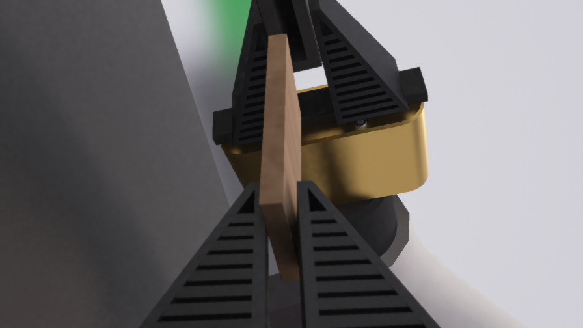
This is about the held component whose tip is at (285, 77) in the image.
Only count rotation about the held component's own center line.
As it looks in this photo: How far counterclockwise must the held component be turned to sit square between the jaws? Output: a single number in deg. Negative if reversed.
-8

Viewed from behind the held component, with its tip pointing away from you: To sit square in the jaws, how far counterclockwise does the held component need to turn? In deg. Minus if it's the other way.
-8
